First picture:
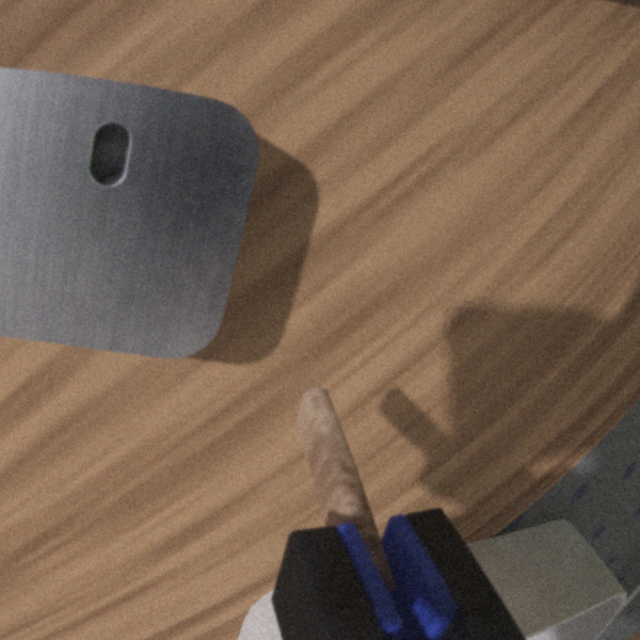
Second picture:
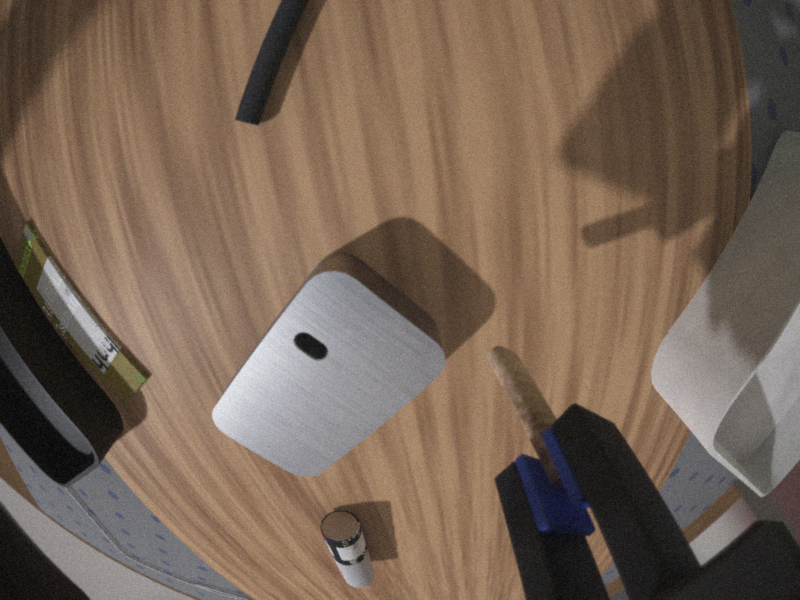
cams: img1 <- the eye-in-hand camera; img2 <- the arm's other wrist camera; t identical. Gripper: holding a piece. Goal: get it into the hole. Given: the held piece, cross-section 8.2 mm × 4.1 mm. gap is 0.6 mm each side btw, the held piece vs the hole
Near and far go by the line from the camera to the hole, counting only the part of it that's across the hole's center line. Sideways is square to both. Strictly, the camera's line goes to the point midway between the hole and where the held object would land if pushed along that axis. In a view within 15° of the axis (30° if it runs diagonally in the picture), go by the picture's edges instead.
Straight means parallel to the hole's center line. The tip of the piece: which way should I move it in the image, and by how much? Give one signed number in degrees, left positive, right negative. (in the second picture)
-8°
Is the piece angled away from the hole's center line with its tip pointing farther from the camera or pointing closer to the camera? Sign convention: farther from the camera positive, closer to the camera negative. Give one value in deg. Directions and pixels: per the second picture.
-9
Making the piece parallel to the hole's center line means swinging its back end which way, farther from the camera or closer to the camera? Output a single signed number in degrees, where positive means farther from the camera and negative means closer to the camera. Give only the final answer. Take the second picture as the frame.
-9
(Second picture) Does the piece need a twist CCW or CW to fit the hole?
It needs a 10° twist CW.
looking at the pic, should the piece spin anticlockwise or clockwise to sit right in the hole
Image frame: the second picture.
clockwise
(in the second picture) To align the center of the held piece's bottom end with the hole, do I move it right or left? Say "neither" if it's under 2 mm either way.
left
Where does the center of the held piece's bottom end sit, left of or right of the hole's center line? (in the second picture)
right
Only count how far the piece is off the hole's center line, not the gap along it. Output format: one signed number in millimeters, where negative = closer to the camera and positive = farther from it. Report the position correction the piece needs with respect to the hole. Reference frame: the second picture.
5
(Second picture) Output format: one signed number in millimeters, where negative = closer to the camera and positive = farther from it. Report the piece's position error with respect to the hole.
-5
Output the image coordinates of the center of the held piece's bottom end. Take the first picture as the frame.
[312, 408]
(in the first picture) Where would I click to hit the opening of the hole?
[109, 154]
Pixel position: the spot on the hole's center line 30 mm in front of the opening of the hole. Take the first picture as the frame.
[105, 176]
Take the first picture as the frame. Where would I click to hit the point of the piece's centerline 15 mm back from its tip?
[338, 489]
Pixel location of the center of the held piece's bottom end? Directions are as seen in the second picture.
[502, 356]
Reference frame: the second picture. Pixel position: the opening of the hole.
[311, 346]
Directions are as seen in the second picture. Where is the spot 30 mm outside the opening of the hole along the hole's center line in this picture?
[282, 430]
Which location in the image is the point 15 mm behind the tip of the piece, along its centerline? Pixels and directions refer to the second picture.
[532, 409]
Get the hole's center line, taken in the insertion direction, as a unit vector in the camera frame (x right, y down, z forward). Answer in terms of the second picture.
[-0.03, -0.41, 0.91]
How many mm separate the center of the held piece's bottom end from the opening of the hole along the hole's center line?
16 mm
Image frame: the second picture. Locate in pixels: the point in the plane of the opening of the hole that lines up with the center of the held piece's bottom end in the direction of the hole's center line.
[484, 321]
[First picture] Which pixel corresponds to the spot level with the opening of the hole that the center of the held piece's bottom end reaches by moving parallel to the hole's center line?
[281, 359]
